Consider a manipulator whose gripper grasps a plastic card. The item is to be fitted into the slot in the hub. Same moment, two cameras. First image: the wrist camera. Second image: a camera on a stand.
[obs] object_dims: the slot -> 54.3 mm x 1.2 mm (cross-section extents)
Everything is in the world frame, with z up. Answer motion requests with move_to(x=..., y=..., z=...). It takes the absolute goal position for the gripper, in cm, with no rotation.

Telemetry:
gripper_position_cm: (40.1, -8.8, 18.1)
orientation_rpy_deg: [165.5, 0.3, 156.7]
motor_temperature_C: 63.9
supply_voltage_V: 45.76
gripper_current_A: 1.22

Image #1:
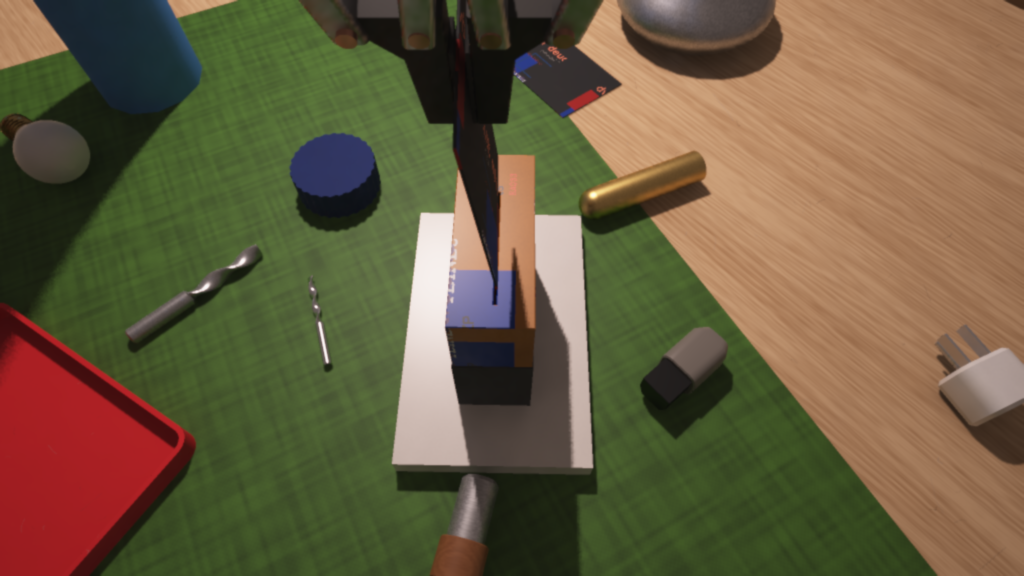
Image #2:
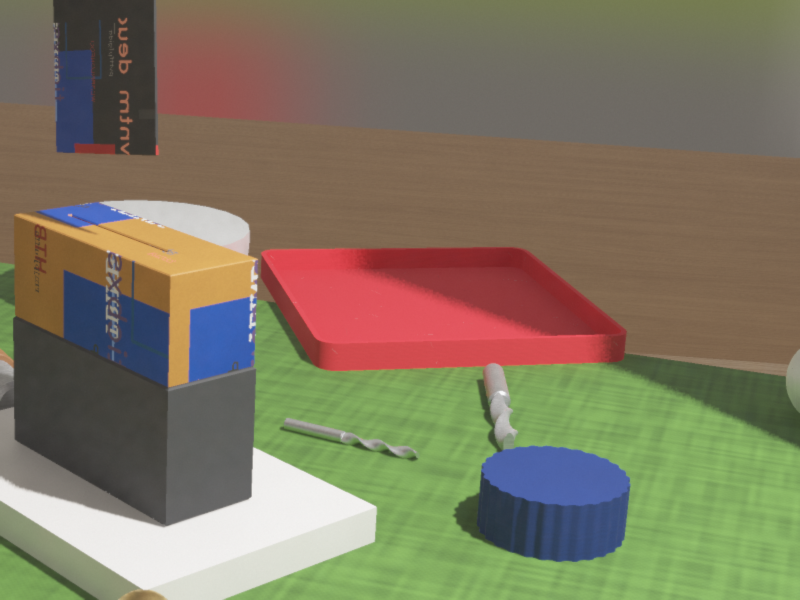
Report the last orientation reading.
[165.5, 0.3, 156.7]
